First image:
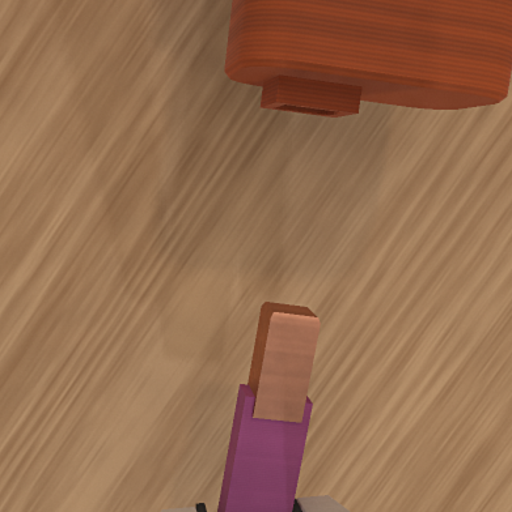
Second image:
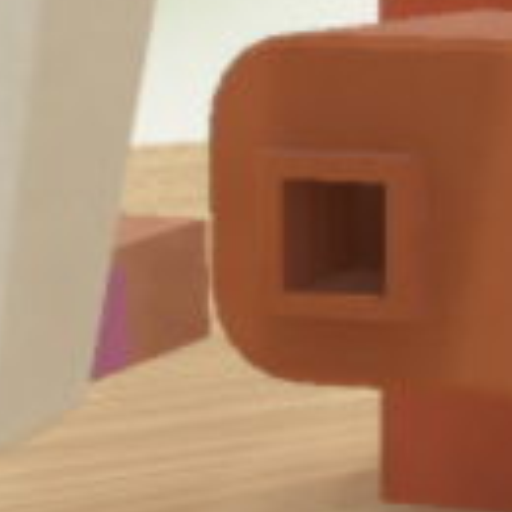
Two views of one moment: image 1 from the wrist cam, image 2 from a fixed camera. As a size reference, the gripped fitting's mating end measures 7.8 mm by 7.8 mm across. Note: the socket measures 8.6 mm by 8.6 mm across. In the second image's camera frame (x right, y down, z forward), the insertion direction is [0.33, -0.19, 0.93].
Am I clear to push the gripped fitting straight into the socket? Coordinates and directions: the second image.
Not yet. Swing the gripped fitting's back end 2 deg toward the top of the picture and 3 deg toward the viewer, pivoting on its leading end. Move the gripped fitting 0.8 mm toward the bottom of the picture and 1.6 mm away from the viewer. Then slide it straight in.
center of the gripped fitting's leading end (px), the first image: (291, 309)
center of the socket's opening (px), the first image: (307, 110)
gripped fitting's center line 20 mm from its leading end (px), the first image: (269, 429)
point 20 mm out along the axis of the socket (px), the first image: (289, 241)
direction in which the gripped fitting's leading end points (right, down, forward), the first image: [0.16, -0.97, -0.20]
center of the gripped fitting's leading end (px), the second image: (161, 272)
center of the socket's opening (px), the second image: (332, 237)
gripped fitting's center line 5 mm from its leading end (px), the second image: (122, 285)
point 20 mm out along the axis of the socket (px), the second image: (213, 270)
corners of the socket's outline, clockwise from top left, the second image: (280, 178), (384, 183), (385, 297), (281, 291)
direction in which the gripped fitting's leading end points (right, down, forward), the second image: [0.36, -0.23, 0.90]
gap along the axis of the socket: 30.4 mm
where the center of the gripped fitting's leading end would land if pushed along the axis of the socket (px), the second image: (348, 222)
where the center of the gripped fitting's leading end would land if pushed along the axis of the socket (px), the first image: (317, 111)
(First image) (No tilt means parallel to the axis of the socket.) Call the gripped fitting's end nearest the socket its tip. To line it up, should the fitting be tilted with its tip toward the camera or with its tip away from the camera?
Tilt it 2° with its tip away from the camera.
